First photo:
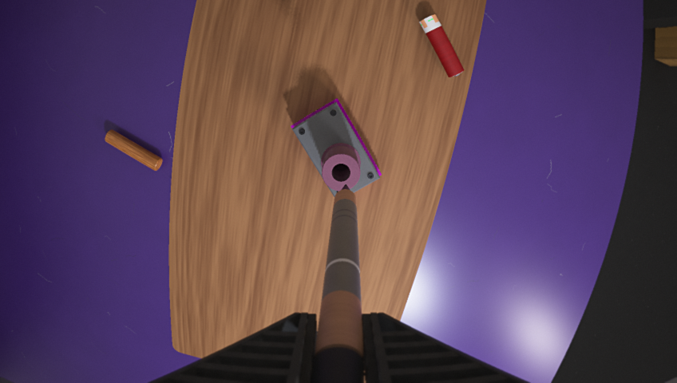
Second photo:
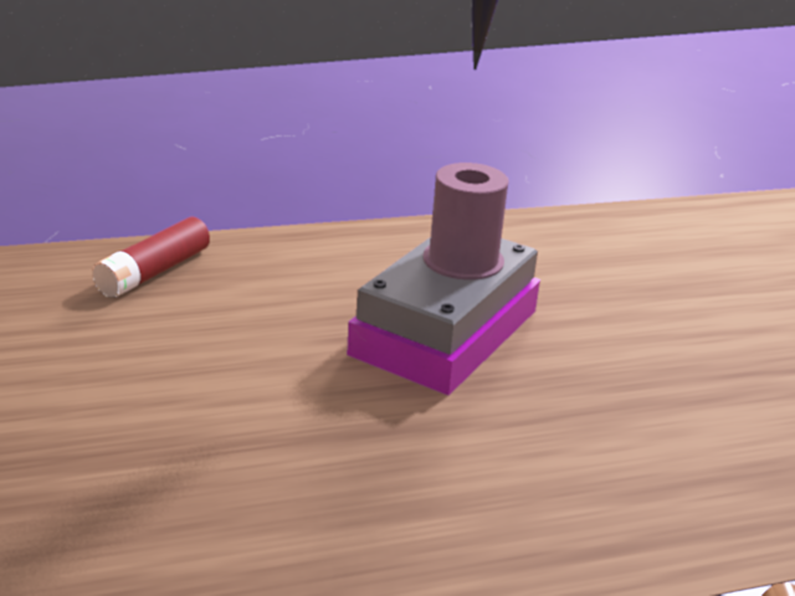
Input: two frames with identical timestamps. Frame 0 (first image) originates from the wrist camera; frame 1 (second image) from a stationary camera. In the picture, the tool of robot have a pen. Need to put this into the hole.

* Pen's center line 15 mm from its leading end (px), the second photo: (481, 24)

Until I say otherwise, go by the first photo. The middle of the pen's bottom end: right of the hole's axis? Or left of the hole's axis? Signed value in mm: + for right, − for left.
2.4
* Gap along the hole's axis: 37.3 mm
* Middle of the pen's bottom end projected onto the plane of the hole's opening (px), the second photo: (464, 174)

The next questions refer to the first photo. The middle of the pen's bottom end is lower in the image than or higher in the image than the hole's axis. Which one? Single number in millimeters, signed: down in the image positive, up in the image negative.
-1.8

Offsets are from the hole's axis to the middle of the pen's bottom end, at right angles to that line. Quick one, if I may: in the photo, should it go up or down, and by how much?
Down, 1.8 mm
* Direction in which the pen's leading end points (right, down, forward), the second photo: [-0.09, 0.85, 0.52]
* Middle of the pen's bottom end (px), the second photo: (474, 69)

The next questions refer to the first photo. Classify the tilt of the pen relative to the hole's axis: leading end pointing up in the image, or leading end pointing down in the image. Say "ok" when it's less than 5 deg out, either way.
ok
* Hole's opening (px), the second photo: (472, 176)

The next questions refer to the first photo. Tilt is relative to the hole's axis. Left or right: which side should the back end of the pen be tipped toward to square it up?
Right
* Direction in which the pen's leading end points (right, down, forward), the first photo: [0.03, -0.32, 0.95]
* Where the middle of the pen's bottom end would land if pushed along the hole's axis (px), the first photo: (344, 169)
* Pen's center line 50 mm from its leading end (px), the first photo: (344, 219)
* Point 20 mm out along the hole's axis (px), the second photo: (478, 121)
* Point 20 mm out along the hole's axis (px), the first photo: (341, 180)
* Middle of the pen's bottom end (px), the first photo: (345, 185)
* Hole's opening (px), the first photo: (341, 172)
